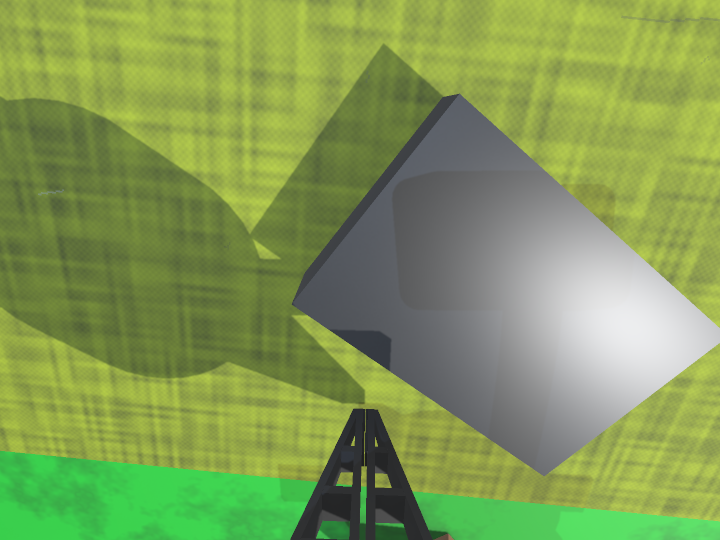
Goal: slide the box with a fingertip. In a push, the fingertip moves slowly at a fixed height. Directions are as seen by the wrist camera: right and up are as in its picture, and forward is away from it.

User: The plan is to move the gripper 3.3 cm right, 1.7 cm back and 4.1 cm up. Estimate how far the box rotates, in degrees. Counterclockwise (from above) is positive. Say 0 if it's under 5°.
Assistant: 0
